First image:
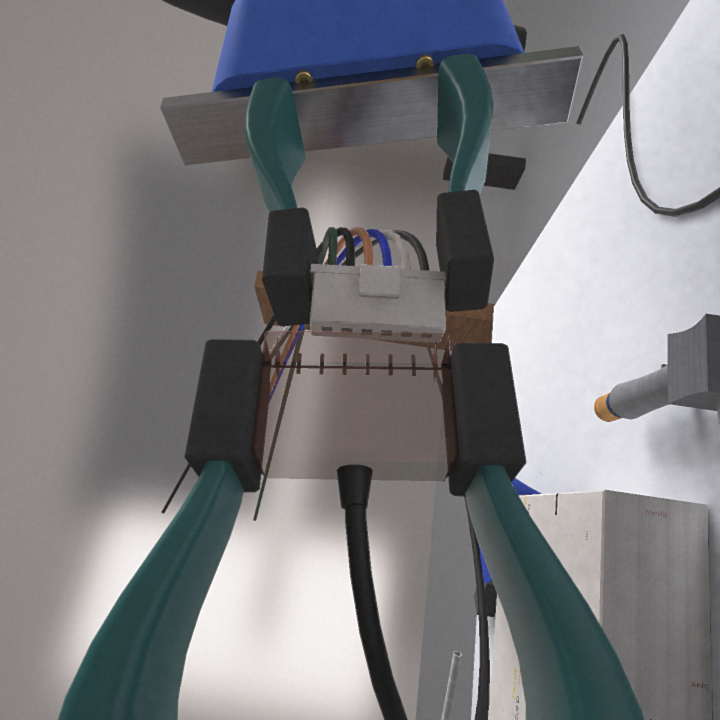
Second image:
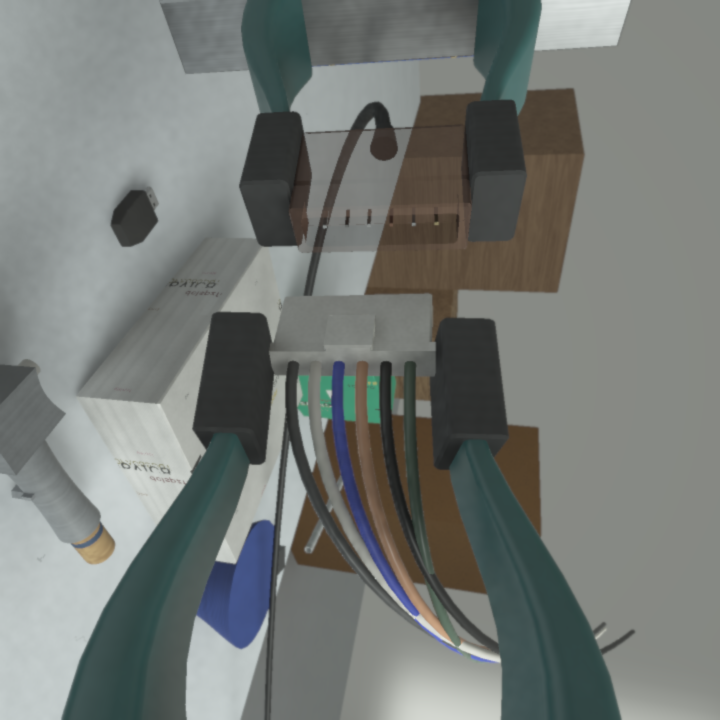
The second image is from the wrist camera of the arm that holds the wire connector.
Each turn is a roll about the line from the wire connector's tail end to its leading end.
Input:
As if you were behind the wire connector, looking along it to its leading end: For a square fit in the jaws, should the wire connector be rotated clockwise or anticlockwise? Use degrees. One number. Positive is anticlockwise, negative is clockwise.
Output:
-8

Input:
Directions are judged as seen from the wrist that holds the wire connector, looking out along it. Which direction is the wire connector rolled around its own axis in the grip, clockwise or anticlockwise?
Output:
Anticlockwise

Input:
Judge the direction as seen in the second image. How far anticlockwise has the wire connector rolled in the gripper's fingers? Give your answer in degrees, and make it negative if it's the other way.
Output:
8

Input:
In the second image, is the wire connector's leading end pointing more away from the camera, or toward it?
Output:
Away

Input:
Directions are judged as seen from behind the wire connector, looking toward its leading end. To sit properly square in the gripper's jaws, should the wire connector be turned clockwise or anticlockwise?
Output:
Clockwise
